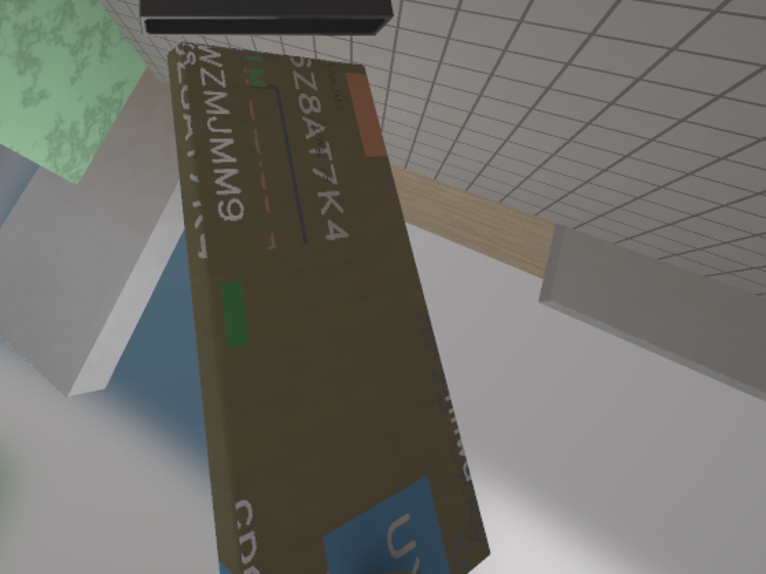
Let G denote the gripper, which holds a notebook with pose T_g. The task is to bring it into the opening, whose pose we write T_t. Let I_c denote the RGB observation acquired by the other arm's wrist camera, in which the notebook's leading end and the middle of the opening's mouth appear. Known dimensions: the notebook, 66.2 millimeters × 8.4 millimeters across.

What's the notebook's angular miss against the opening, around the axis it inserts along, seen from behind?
28.2 degrees clockwise
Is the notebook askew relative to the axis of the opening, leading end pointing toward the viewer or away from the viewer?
toward
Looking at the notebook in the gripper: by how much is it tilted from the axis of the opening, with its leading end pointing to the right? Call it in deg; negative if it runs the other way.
-5.4
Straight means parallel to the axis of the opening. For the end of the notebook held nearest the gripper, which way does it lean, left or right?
right
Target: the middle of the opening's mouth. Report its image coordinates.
(262, 26)
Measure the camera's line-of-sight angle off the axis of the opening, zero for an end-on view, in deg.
63.4 degrees
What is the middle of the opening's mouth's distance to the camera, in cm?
13.0 cm
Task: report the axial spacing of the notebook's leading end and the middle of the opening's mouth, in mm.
9.3 mm
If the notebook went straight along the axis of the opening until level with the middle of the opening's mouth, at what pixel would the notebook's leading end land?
(272, 29)
